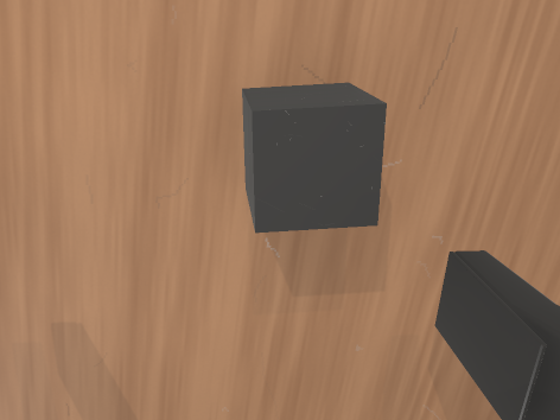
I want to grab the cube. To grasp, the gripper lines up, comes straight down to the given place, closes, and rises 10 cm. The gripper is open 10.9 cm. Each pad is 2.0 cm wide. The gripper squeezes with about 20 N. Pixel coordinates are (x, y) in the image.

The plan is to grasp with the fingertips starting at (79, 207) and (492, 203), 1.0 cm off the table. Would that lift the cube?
Yes.
